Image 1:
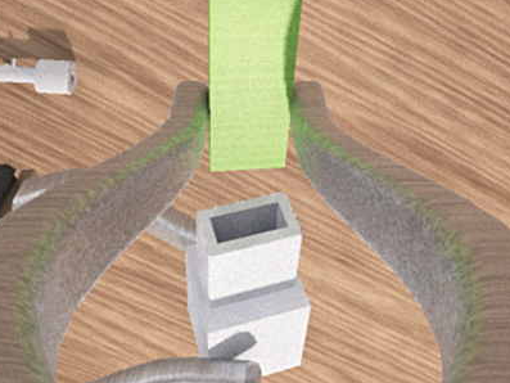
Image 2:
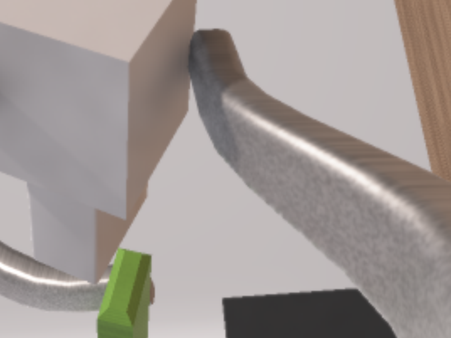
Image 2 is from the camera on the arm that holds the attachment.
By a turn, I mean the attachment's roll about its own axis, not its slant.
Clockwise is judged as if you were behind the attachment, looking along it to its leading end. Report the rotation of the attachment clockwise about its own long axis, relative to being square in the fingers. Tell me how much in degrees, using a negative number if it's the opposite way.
27
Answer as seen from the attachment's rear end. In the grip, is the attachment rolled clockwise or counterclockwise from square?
Clockwise
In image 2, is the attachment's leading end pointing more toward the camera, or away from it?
Away
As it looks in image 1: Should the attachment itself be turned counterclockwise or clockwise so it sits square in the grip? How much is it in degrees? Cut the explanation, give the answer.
Clockwise, 27°
